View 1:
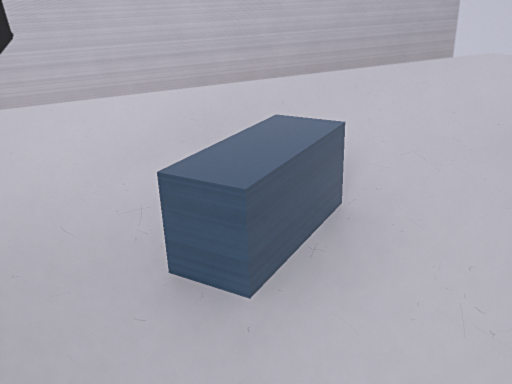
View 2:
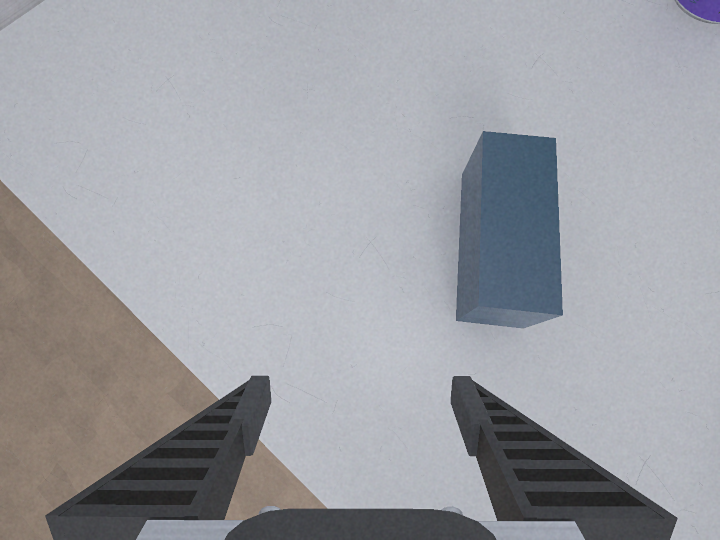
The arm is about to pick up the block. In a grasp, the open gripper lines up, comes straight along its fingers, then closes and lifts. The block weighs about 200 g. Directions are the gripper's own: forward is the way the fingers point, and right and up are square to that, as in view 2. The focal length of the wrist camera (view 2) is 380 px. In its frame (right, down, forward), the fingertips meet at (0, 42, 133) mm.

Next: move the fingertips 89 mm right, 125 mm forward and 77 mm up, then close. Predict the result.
It's held firmly, and lifts cleanly.

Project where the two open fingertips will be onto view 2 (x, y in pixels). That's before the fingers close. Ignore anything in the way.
(457, 151) and (563, 152)

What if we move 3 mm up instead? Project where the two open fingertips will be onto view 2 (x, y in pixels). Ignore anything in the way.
(270, 382) and (451, 383)

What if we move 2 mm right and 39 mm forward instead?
(294, 335) and (435, 335)

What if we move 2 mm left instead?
(266, 388) and (446, 389)

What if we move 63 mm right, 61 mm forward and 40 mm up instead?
(427, 235) and (562, 236)

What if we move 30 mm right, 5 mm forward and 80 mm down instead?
(357, 538) and (504, 539)

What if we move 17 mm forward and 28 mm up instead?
(275, 295) and (446, 295)

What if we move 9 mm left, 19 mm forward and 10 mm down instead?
(260, 381) and (415, 382)

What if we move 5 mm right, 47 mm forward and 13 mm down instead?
(304, 352) and (436, 352)
